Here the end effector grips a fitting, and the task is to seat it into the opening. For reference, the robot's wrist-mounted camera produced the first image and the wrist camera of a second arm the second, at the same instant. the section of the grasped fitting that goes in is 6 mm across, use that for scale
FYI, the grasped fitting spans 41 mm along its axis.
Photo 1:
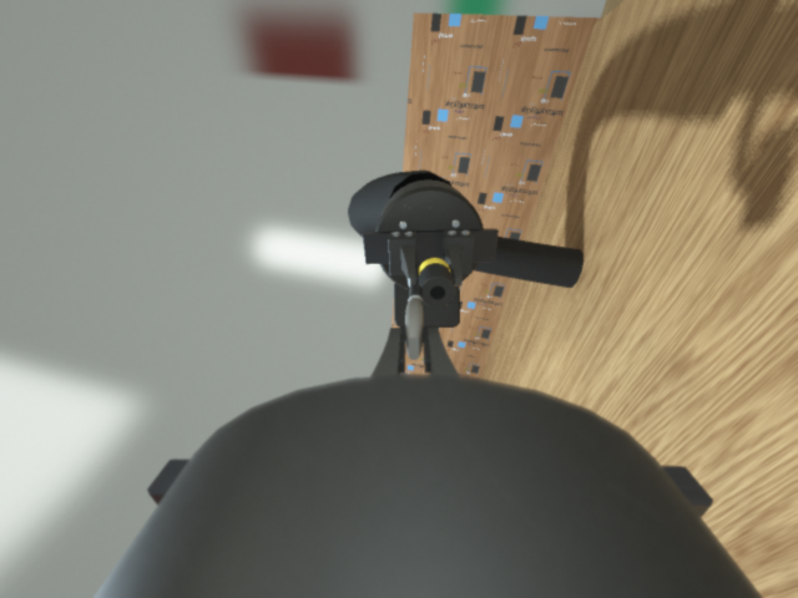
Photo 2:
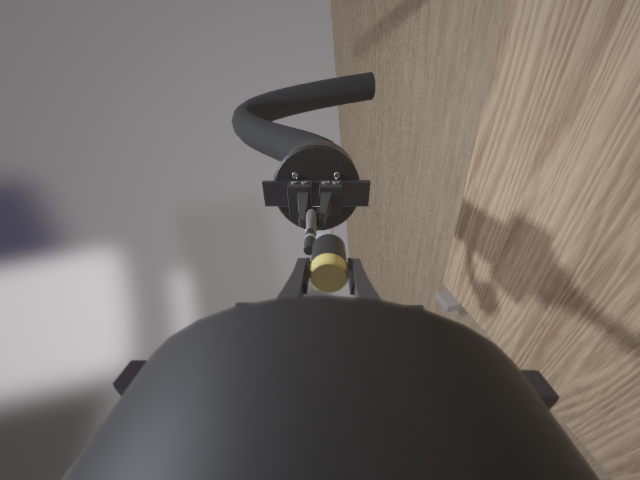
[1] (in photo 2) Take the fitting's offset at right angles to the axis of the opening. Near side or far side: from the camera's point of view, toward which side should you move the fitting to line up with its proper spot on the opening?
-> Near side
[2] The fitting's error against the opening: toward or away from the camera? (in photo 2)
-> Away
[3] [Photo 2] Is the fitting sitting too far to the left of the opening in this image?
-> Yes
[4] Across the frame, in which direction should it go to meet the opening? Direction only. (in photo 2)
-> right
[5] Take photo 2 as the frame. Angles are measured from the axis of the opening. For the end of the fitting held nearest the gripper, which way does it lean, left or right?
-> left
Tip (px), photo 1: (416, 290)
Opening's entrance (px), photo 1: (437, 293)
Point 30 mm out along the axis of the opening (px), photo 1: (444, 330)
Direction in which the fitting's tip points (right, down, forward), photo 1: [0.07, -0.49, 0.87]
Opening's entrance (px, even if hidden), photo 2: (328, 247)
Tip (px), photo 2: (309, 250)
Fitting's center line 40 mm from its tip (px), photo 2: (311, 216)
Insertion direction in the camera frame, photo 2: [-0.04, 0.49, -0.87]
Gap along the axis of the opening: 0.3 mm
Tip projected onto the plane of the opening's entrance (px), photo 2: (309, 250)
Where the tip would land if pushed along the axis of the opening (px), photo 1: (416, 289)
